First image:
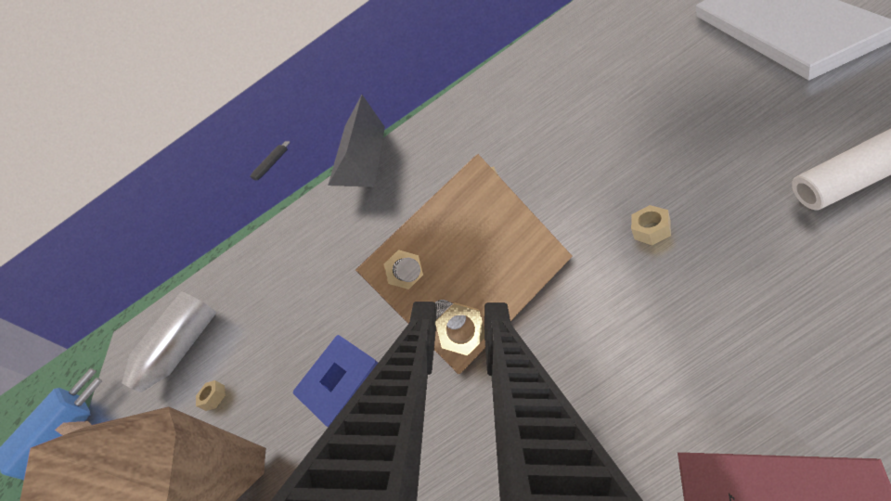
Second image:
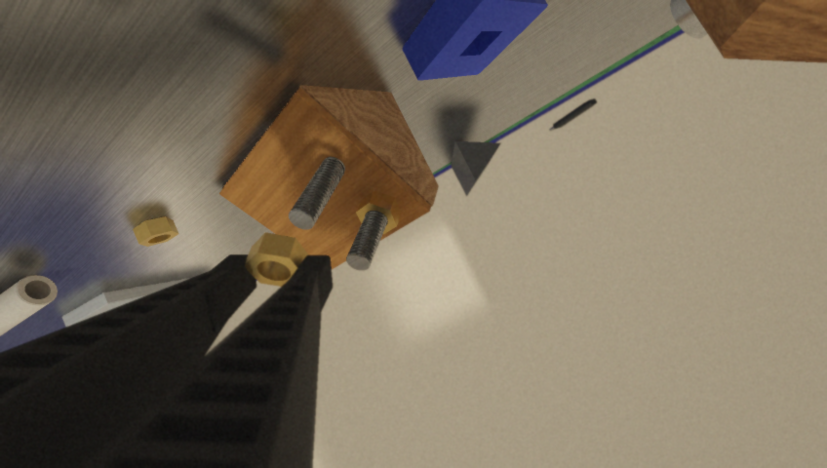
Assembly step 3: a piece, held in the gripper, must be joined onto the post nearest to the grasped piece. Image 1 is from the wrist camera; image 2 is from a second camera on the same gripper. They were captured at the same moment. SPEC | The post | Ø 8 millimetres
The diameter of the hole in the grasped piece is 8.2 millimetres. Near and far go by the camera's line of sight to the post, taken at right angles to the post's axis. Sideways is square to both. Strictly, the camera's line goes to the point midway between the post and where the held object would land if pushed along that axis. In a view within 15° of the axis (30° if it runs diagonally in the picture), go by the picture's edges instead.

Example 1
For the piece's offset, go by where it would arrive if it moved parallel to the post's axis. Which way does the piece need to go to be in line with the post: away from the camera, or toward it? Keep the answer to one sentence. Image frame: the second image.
It needs to go away from the camera.
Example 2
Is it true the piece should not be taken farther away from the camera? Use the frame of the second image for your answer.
No
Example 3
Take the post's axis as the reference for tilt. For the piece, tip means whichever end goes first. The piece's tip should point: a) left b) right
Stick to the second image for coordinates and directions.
b
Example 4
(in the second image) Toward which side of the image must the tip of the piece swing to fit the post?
Right
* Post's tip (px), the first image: (454, 317)
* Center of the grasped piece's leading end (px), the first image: (460, 326)
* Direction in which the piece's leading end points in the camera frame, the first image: [0.03, 0.05, 1.00]
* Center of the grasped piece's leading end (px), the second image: (281, 250)
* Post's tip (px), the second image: (300, 220)
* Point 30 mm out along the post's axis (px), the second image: (246, 308)
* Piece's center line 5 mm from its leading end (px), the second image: (276, 265)
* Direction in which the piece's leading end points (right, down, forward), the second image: [0.04, -0.73, 0.68]
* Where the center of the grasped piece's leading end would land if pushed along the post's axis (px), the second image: (301, 217)
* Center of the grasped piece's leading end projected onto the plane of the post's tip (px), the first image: (452, 321)
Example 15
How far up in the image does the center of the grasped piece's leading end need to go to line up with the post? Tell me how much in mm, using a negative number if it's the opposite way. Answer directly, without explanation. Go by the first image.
1.4
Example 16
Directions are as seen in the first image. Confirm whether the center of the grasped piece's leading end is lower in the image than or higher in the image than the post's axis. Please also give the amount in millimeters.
Lower, 1.4 mm
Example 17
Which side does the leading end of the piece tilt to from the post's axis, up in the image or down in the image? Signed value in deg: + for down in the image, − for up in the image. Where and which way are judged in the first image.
0.9
